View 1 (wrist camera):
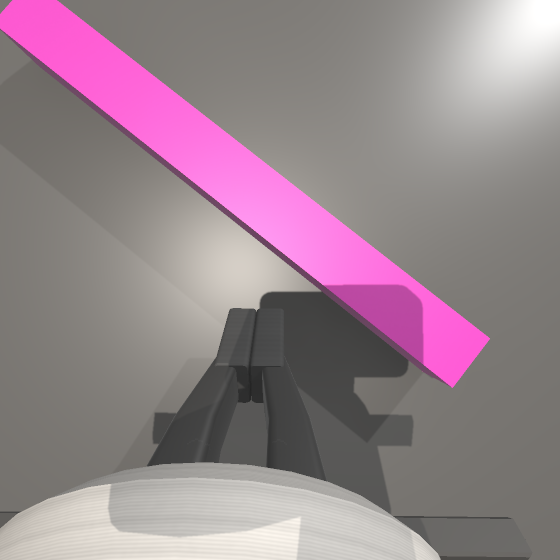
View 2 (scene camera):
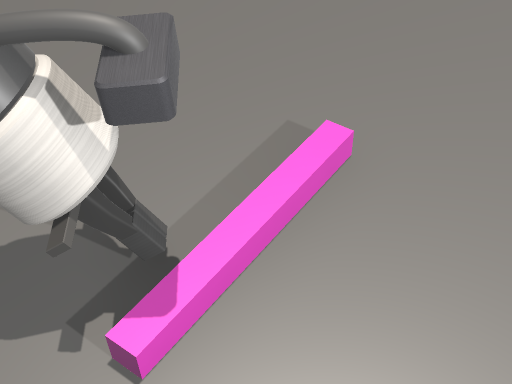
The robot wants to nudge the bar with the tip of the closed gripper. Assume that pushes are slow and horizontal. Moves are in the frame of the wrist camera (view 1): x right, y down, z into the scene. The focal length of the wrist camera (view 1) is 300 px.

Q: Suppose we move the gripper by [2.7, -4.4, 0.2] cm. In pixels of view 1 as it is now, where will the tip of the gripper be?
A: [325, 217]

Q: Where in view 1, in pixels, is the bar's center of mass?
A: [236, 185]

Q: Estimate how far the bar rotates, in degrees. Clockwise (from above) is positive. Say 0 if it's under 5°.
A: -16

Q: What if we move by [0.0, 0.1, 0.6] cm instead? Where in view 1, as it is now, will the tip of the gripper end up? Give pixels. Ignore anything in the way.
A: [258, 325]

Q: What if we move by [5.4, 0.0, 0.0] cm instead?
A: [391, 325]

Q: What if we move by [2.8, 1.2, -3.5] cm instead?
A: [345, 388]

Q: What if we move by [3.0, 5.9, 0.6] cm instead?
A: [328, 463]
